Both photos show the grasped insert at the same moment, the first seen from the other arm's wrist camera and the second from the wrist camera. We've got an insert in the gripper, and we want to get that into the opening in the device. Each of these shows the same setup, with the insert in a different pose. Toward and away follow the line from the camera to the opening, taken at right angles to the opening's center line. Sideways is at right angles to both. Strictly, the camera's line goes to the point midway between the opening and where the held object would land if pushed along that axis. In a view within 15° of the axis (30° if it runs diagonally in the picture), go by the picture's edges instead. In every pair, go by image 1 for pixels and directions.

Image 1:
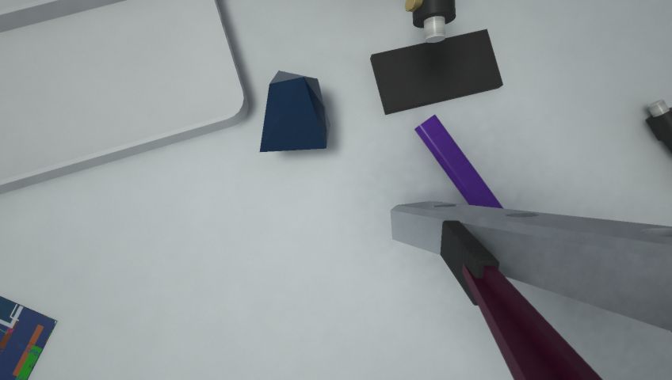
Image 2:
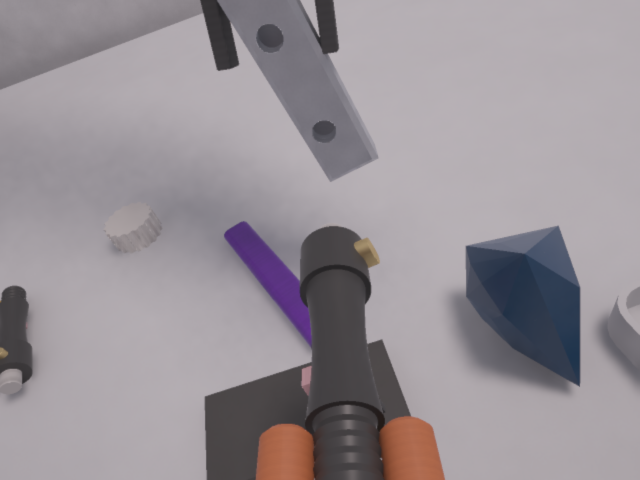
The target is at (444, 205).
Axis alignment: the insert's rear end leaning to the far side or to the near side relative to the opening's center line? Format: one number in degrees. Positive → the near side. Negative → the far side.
0
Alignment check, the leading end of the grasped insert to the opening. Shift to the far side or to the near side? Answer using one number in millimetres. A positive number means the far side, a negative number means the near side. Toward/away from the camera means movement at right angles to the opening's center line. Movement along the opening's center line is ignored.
0.0
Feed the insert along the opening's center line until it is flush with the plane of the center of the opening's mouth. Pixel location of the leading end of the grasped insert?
(444, 205)
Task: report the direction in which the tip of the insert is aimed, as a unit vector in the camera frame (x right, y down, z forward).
[0.08, 0.99, 0.06]

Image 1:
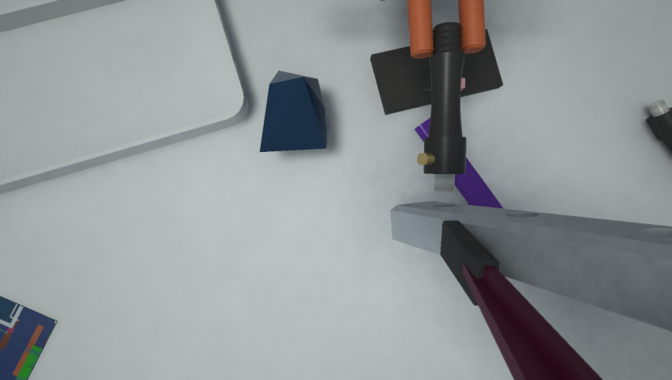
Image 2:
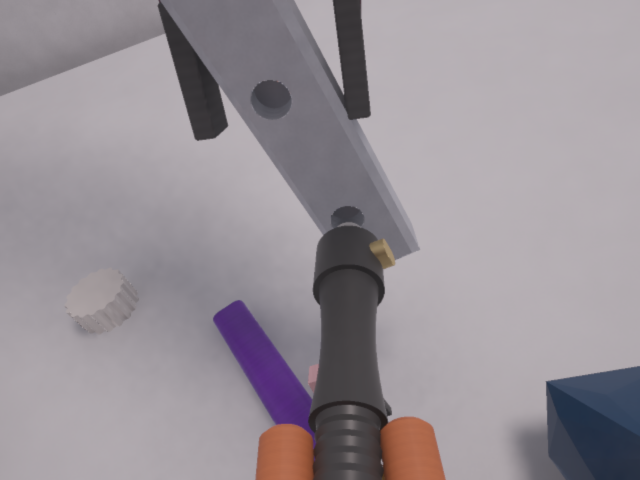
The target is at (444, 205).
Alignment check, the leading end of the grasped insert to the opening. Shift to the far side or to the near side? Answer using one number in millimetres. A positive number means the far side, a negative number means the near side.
-0.5
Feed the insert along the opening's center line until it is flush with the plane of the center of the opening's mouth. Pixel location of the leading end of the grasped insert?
(444, 205)
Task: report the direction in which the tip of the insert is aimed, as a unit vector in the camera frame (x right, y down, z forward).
[0.00, 1.00, 0.08]

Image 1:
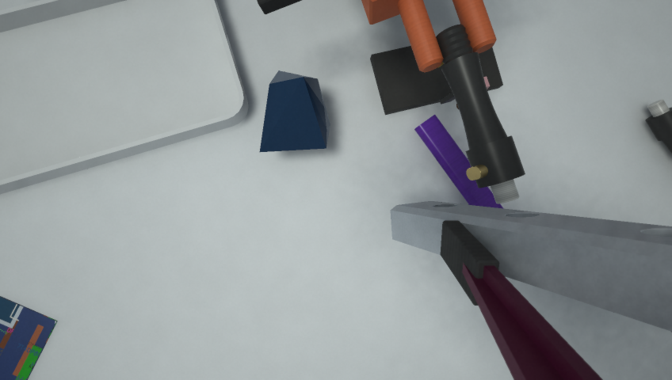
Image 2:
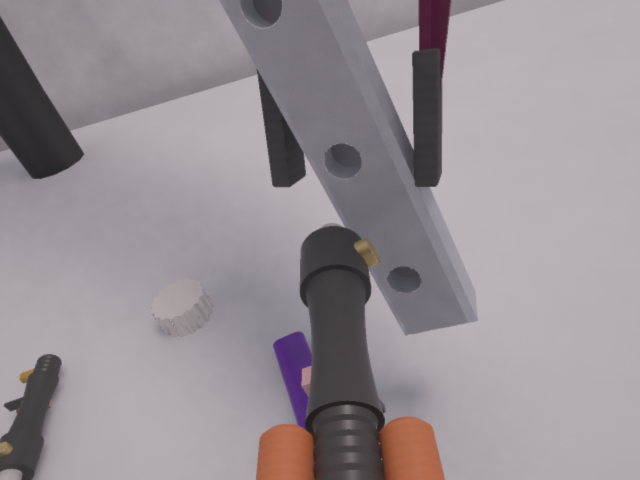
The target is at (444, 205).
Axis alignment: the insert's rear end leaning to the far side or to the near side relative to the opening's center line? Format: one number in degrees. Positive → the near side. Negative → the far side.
0
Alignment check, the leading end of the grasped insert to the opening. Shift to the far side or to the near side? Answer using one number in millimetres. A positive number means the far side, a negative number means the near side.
9.4
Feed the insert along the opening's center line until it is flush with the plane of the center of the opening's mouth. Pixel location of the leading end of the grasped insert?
(508, 206)
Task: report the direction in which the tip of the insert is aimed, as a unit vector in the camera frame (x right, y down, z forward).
[0.32, 0.95, -0.03]

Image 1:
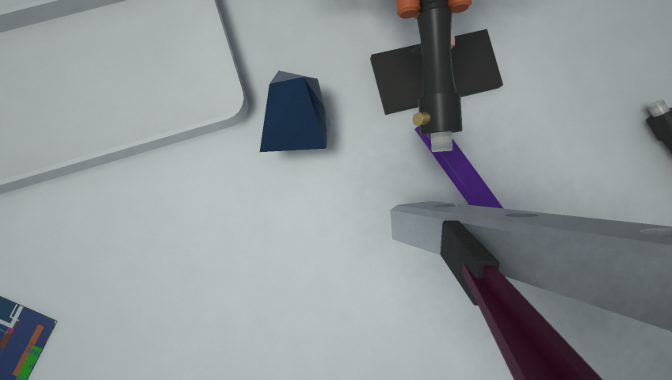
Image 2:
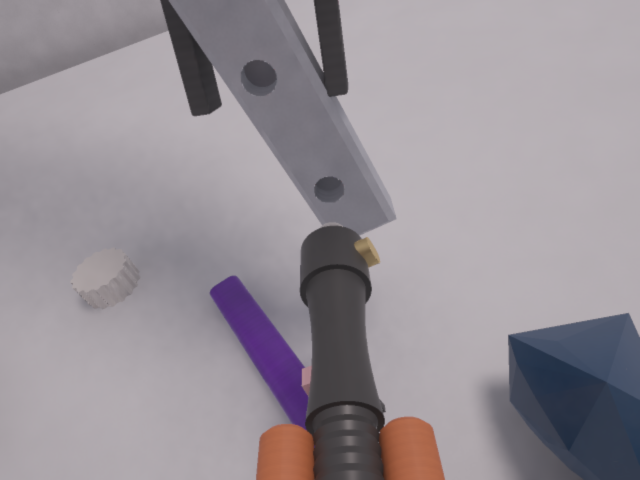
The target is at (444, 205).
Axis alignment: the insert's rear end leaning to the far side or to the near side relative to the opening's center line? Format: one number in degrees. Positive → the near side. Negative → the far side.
0
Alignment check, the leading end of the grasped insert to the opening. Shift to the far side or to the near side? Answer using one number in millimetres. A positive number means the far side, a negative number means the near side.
-0.3
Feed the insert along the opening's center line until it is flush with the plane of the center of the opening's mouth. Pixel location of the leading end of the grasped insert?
(445, 205)
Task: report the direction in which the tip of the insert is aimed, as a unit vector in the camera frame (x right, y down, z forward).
[0.08, 1.00, 0.06]

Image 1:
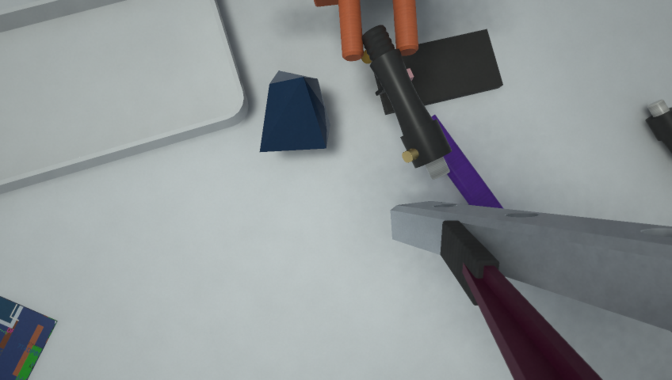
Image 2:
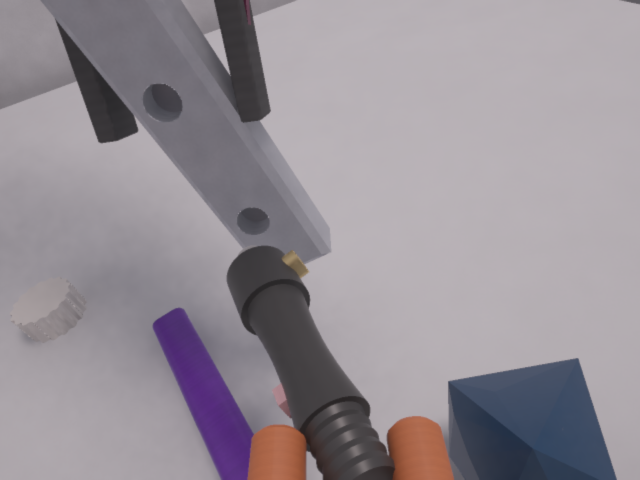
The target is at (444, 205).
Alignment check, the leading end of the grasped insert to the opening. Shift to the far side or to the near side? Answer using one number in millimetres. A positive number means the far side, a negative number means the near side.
-3.6
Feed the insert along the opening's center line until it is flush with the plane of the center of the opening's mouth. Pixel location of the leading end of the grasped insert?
(442, 204)
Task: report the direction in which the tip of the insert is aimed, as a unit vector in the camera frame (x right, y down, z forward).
[0.44, 0.90, 0.03]
